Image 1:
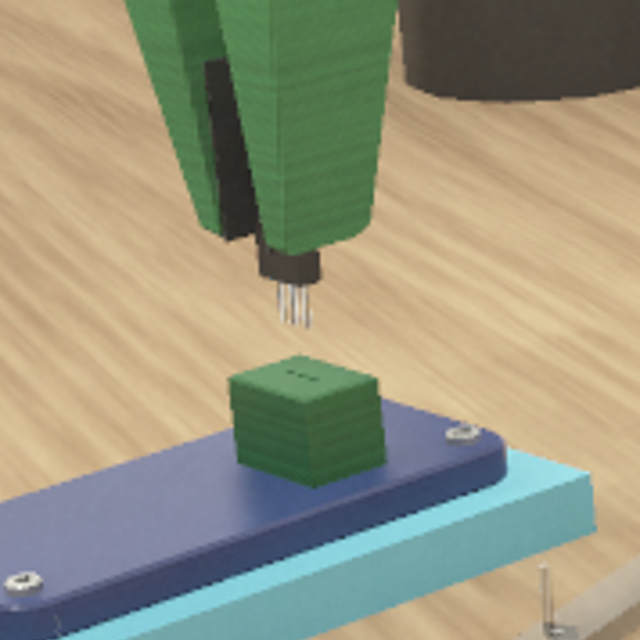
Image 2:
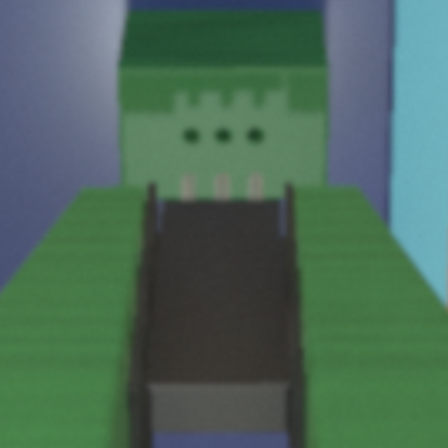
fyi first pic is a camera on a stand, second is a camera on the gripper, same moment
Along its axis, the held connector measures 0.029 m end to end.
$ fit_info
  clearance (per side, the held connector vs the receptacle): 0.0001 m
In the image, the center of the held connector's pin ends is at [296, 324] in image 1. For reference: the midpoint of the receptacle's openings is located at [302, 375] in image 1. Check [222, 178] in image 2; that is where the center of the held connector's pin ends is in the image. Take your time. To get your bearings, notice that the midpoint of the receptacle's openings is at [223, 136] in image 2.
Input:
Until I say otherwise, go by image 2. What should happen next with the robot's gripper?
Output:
It's lined up and straight, so push it straight in.
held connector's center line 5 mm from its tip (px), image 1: [291, 287]
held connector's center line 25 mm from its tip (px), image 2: [219, 374]
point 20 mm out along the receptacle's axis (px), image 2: [221, 271]
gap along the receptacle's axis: 7 mm
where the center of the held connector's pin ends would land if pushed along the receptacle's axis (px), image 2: [223, 136]
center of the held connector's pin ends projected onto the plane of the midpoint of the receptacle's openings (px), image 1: [302, 375]
